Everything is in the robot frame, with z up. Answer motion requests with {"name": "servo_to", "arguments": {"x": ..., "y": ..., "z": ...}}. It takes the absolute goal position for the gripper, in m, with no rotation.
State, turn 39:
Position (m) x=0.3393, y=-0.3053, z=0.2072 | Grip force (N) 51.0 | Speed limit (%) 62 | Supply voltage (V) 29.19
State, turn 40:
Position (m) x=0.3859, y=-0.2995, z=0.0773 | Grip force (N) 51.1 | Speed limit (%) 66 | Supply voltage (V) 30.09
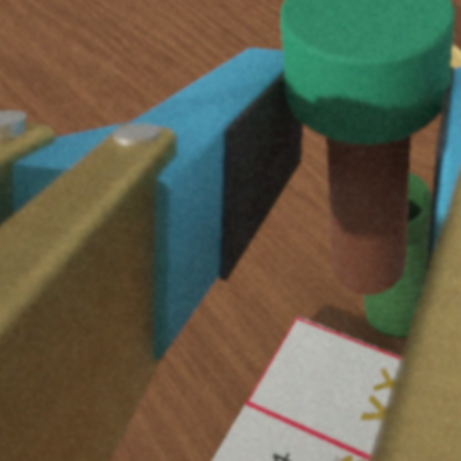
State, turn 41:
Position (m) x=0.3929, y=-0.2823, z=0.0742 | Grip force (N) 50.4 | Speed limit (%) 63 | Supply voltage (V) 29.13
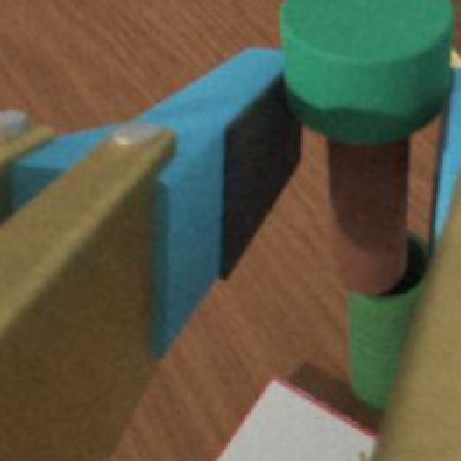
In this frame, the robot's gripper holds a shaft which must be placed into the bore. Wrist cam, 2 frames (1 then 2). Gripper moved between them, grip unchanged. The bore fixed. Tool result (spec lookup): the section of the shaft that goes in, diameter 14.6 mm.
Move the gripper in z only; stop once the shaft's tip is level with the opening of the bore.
{"name": "servo_to", "arguments": {"x": 0.3929, "y": -0.2823, "z": 0.0726}}

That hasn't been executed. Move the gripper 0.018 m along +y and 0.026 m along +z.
{"name": "servo_to", "arguments": {"x": 0.3929, "y": -0.2643, "z": 0.1002}}
